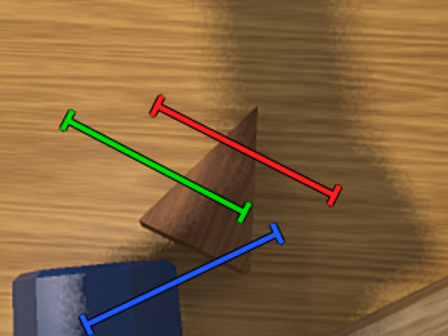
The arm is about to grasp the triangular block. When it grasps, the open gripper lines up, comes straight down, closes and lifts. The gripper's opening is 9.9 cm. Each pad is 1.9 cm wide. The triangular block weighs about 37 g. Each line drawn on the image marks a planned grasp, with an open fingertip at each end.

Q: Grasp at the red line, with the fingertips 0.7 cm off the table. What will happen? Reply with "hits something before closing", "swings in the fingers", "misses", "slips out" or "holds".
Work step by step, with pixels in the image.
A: Open fingertips: (157, 105) and (334, 195)
Way in: clear.
The fingers overlap it by 2.4 cm from their tips.
Width at the pads: 1.7 cm
Once gripped, the pads press on it about 20° from head-on.
Weight: about 37 g
Center of mass: (212, 202), 3.2 cm horizontally from the middle of where it's gripped
The pads can hold that.
Answer: holds
